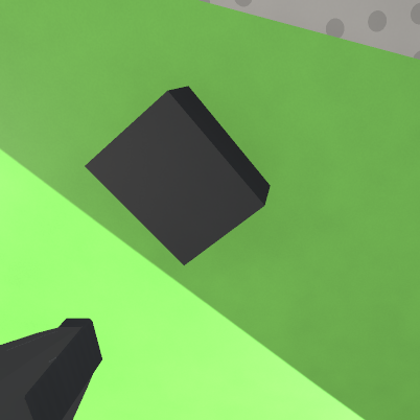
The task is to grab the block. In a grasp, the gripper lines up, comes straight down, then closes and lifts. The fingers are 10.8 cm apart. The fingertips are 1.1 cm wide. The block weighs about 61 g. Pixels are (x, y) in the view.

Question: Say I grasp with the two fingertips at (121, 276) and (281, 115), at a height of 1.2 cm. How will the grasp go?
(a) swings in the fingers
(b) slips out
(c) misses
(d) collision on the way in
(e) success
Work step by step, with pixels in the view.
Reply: Way in: clear.
The fingers overlap it by 1.6 cm from their tips.
Width at the pads: 4.6 cm
Once gripped, the pads press on it about 5° from head-on.
Weight: about 61 g
Center of mass: (186, 176), 1.0 cm horizontally from the middle of where it's gripped
The pads can hold that.
Answer: e
